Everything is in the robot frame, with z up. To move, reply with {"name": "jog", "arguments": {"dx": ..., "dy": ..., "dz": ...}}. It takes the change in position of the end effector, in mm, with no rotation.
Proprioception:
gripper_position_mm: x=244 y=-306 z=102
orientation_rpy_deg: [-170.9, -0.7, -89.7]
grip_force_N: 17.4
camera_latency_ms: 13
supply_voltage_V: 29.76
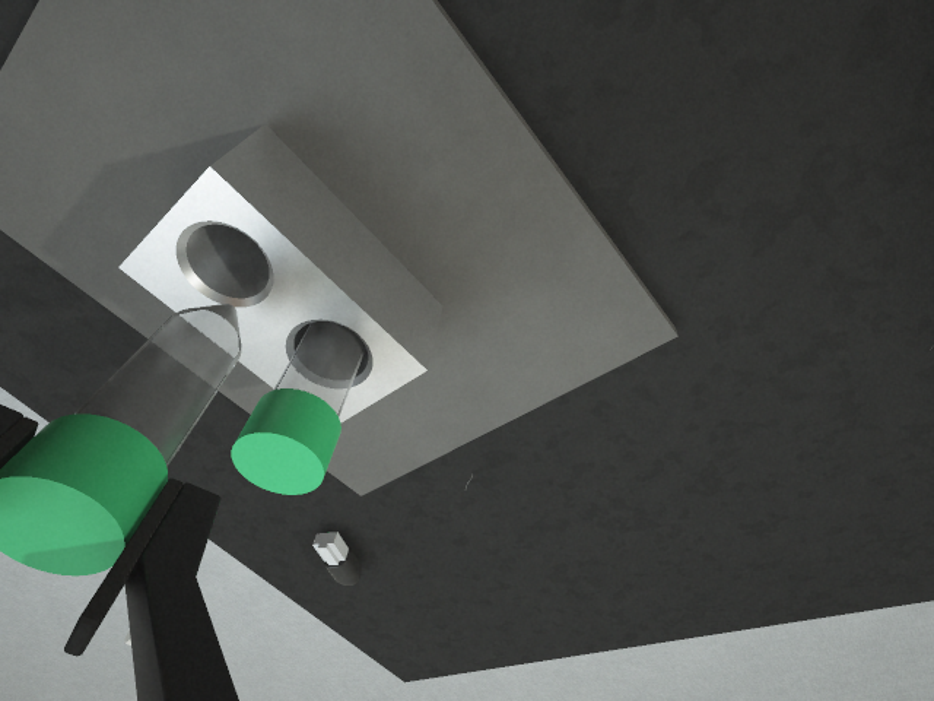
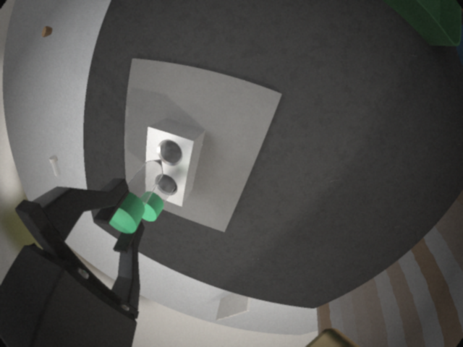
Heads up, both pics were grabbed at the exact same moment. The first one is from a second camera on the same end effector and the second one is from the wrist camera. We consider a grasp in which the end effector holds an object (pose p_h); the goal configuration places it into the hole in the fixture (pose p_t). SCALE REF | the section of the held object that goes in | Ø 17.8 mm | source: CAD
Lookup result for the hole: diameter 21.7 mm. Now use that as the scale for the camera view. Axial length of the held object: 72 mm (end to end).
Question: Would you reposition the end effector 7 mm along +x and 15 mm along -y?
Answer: {"name": "jog", "arguments": {"dx": 7, "dy": -15, "dz": 0}}

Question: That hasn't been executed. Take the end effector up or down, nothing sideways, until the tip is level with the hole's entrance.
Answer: {"name": "jog", "arguments": {"dx": 0, "dy": 0, "dz": -5}}
